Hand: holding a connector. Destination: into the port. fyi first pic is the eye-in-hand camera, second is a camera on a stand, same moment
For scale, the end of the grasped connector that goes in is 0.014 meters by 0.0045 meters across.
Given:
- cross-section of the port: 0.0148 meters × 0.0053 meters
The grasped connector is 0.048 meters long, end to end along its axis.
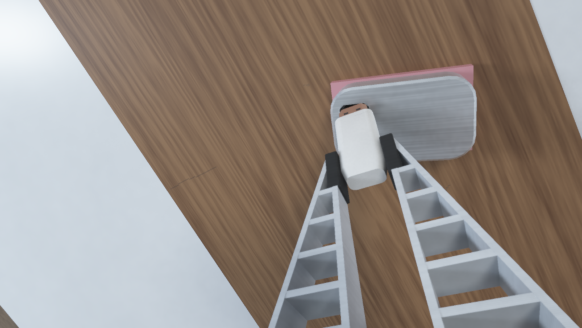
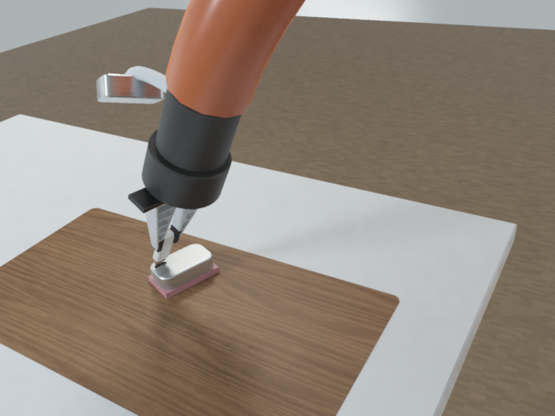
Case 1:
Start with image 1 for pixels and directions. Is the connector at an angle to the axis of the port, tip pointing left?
Yes

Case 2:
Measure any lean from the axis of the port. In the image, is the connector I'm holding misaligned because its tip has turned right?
No

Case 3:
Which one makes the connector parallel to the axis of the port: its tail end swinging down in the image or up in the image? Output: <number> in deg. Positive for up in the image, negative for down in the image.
+21.1

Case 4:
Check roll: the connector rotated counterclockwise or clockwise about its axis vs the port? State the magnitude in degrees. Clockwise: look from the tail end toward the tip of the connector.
12.0° counterclockwise

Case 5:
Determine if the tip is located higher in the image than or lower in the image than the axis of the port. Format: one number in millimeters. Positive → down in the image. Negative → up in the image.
-0.6

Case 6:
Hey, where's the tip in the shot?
(352, 109)

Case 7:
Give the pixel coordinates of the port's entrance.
(354, 109)

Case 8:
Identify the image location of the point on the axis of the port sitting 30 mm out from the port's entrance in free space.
(346, 125)

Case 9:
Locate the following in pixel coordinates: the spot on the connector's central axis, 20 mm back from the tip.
(357, 135)

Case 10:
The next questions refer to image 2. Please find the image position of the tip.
(159, 261)

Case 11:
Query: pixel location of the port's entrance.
(160, 264)

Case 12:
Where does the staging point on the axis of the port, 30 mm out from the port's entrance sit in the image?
(155, 243)

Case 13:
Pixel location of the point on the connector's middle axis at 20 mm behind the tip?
(162, 250)

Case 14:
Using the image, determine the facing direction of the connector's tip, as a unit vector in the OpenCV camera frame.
[-0.32, 0.69, 0.65]

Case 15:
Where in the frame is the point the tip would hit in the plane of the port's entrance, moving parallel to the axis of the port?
(159, 264)

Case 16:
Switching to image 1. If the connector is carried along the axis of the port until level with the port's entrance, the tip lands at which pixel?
(353, 108)

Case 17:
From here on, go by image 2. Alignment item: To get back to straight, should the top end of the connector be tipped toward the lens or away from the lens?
The top end should be tipped 18.8° away from the lens.

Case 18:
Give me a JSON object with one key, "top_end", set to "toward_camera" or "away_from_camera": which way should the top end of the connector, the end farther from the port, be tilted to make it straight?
{"top_end": "away_from_camera"}
